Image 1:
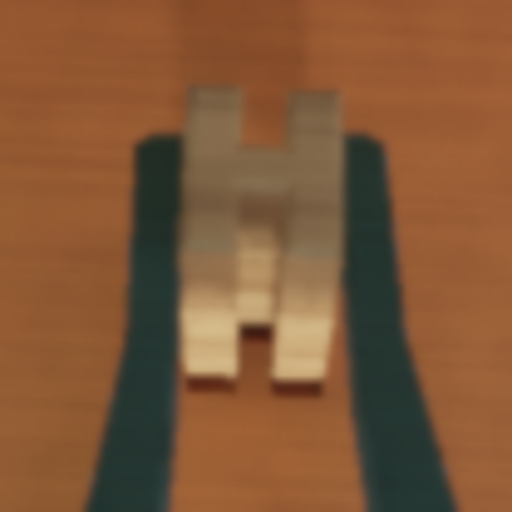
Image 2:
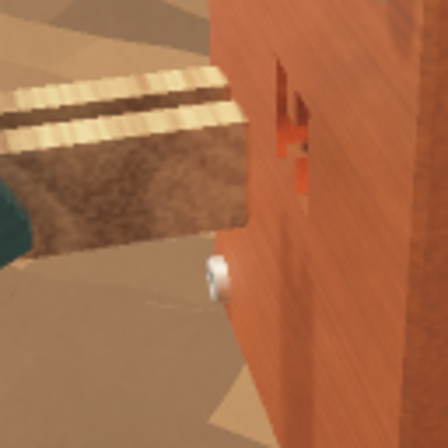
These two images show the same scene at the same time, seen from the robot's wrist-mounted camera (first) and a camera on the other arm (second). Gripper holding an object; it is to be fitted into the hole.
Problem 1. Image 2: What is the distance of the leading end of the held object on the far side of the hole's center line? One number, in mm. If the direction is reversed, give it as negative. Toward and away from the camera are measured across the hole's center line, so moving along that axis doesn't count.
0

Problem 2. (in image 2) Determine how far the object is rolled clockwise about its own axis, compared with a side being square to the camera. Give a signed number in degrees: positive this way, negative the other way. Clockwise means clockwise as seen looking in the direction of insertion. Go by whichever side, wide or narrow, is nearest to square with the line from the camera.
+31
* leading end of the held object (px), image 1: (256,302)
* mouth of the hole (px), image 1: (256,319)
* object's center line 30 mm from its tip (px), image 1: (262,184)
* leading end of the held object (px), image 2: (237,144)
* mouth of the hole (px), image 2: (291,135)
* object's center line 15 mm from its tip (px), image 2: (71,166)
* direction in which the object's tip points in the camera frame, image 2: [0.96, -0.14, 0.23]
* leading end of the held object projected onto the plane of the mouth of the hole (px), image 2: (291,136)
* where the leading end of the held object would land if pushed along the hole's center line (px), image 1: (255,318)

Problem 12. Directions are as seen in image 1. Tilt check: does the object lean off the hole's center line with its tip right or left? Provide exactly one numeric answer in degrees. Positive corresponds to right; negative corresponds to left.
0

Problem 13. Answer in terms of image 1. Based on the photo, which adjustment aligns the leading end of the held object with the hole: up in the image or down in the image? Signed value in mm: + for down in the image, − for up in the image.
0
